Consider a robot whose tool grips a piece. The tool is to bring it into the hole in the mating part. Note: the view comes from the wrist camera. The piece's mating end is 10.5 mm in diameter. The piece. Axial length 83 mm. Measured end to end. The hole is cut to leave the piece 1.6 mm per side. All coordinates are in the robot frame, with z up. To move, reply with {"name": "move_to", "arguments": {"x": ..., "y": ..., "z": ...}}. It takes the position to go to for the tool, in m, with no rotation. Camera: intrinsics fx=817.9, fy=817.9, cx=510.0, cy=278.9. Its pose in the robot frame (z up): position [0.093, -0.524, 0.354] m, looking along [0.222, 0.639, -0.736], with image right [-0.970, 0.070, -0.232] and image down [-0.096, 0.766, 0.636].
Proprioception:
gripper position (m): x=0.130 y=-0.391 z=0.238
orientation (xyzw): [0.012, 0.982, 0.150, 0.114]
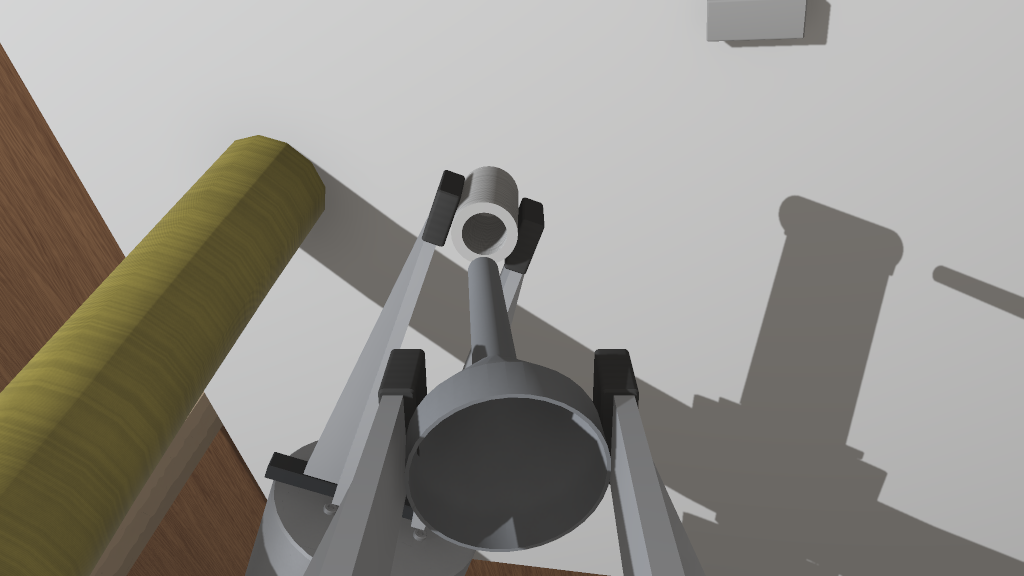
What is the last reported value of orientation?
[0.012, 0.982, 0.150, 0.114]
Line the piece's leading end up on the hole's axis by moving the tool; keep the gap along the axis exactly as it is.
{"name": "move_to", "arguments": {"x": 0.131, "y": -0.393, "z": 0.238}}
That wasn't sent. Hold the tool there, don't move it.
{"name": "move_to", "arguments": {"x": 0.130, "y": -0.391, "z": 0.238}}
